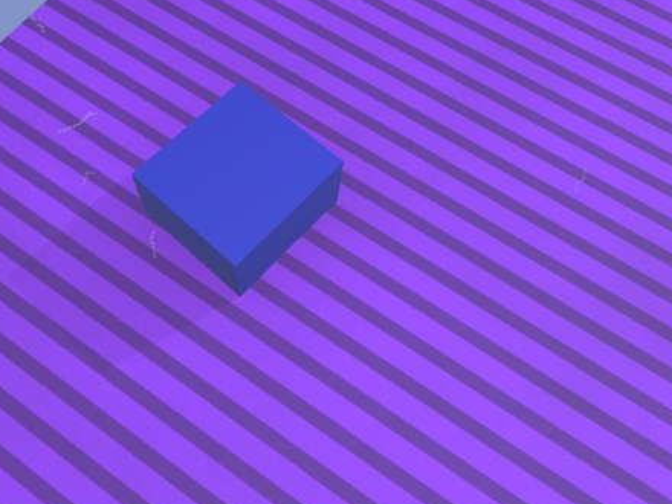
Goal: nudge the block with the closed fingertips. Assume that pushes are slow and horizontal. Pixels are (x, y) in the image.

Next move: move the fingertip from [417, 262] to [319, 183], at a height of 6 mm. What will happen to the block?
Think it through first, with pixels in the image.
In the image, it goes mostly left.
The center of mass is at [240, 188]. Projected to the push's height, it's at [241, 195].
The push's line passes above the center of mass.
Pushing left, above the center of mass, turns it counterclockwise.
Answer: It slides, and turns counterclockwise by about 15° (seen from above).
